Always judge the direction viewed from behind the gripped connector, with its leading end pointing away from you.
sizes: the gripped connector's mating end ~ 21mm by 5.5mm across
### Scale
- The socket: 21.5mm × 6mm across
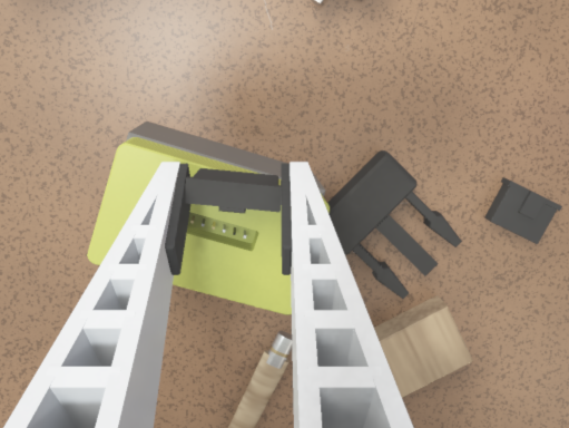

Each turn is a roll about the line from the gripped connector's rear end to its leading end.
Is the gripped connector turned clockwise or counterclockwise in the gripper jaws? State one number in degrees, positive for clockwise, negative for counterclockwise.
6
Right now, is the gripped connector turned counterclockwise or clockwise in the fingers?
clockwise
